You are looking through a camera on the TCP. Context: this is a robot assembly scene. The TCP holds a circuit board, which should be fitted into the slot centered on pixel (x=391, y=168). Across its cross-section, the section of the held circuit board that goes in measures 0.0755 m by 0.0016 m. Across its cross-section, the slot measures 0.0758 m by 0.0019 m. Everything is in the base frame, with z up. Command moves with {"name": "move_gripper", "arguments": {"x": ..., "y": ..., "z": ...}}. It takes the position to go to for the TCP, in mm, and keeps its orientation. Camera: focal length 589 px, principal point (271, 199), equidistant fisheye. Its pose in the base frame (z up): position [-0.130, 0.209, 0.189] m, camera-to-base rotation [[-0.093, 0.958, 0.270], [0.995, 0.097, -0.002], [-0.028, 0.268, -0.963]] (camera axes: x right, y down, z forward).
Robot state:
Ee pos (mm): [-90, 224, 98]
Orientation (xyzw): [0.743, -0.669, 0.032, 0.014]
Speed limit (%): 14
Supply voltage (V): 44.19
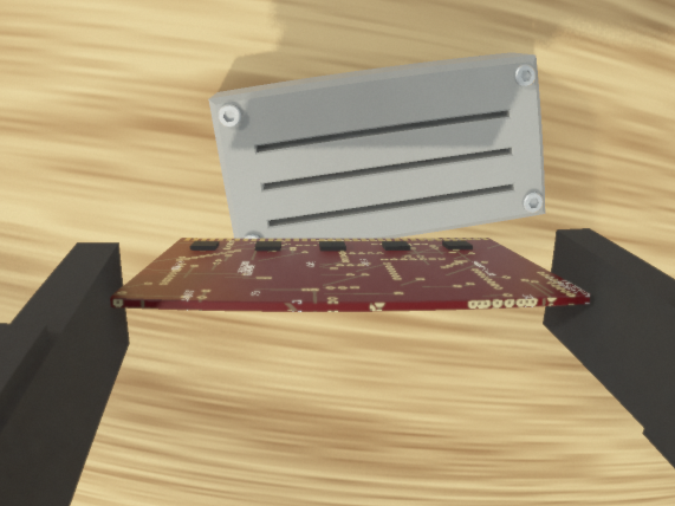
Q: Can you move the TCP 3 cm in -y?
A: {"name": "move_gripper", "arguments": {"x": -90, "y": 194, "z": 98}}
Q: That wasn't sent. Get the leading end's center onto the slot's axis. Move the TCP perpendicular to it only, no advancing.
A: {"name": "move_gripper", "arguments": {"x": -103, "y": 241, "z": 98}}
